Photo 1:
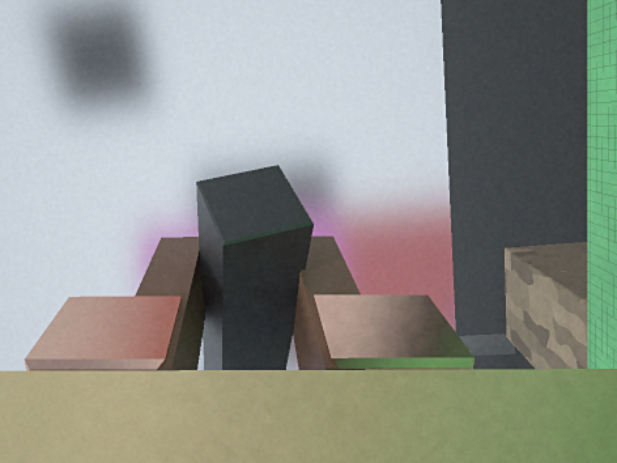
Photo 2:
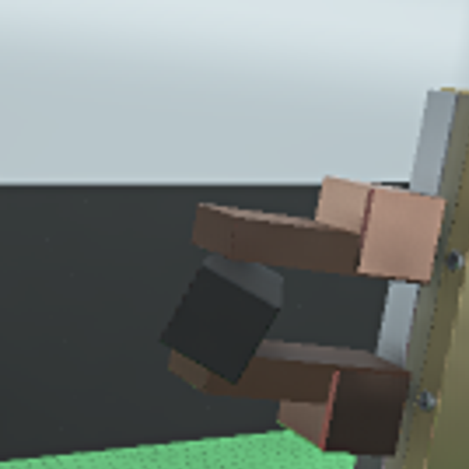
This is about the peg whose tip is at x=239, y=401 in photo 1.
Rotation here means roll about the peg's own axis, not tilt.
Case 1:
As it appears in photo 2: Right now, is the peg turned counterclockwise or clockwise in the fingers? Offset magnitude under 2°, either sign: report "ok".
clockwise
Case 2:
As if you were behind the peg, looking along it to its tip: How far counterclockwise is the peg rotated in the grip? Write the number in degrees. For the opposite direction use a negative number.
19
